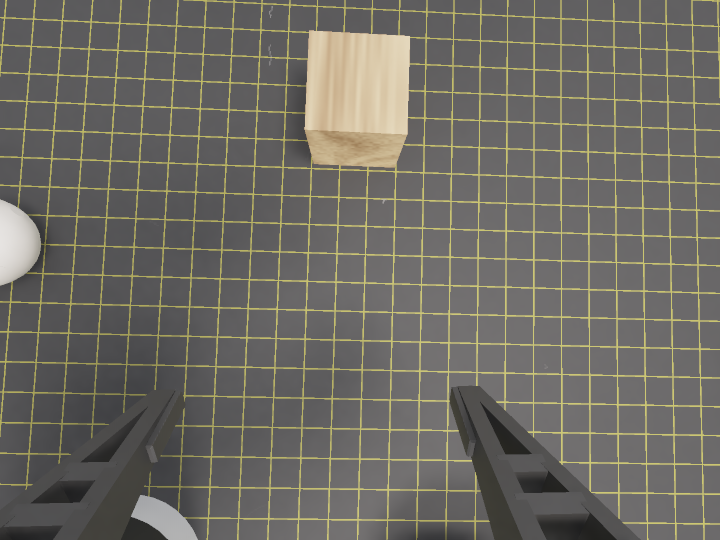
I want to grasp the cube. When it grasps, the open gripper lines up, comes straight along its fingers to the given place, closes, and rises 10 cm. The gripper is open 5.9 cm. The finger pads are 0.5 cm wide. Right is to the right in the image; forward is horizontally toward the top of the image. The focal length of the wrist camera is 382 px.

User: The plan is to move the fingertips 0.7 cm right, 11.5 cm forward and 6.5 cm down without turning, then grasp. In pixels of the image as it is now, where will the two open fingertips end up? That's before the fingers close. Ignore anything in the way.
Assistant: (276, 64) and (420, 66)

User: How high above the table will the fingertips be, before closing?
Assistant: 2.4 cm

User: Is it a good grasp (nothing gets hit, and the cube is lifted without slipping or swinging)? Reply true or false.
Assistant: true
